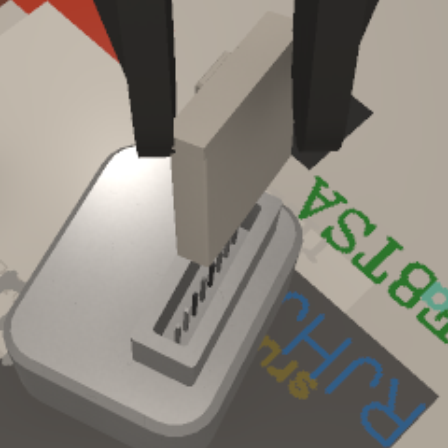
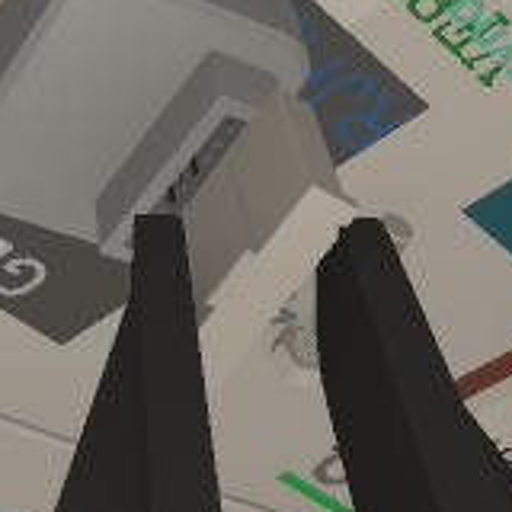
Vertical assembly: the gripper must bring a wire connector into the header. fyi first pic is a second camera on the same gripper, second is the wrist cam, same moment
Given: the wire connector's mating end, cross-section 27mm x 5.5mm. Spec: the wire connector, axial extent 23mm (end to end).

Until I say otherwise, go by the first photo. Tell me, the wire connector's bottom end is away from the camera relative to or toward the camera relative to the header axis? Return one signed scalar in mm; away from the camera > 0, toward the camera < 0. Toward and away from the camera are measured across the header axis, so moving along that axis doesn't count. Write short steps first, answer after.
The first photo: leading end at (236, 203), header at (208, 266)
The second photo: leading end at (233, 175), header at (191, 189)
Let g be the gap along the axis, d the offset away from the first photo's camera, and s the offset to the right in the first photo
s ≈ 2.9 mm
In the first photo it looks 10.0 mm out along the axis: 0.45 g + 0.89 d - 0.02 s = 10.0
In the second photo it looks -0.8 mm out along the axis: 0.74 g - 0.64 d + 0.22 s = -0.8
Solving: g = 5.4 mm, d = 8.5 mm
So: 8.5
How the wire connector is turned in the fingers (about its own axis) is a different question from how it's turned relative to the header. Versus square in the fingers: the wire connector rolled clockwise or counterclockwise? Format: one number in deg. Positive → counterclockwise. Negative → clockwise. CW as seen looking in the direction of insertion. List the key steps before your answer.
Across its leading end, its midline runs from (220, 197) to (252, 209)
Square in the fingers, that would run from (218, 204) to (254, 203)
So it's rolled about 31° clockwise
So: -31
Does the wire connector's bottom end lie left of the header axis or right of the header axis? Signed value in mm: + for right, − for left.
2.9
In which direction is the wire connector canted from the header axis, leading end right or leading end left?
Right
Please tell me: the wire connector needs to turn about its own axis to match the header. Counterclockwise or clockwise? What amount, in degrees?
Counterclockwise, 4°
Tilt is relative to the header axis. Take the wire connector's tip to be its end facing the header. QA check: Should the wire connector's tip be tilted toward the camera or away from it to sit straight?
The tip should be tilted 14° away from the camera.
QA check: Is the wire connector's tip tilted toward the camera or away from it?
The tip is tilted 14° toward the camera.
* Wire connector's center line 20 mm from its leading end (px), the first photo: (237, 96)
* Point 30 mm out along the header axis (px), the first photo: (221, 156)
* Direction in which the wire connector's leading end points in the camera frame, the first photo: [0.04, 0.56, 0.83]
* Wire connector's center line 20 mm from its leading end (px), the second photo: (254, 275)
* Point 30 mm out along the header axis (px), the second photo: (226, 390)
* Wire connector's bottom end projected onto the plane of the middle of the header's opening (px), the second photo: (226, 145)
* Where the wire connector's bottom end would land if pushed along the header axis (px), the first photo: (233, 221)
